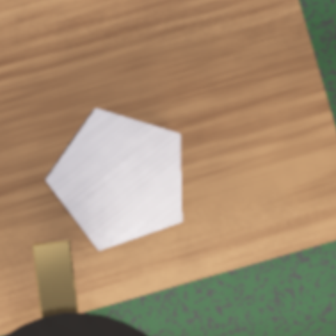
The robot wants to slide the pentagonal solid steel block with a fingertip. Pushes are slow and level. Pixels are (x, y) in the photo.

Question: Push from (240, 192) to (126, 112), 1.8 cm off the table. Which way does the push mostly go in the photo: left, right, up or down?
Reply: left

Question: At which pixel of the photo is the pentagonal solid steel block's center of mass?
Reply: (117, 177)

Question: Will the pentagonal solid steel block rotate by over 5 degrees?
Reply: Yes.
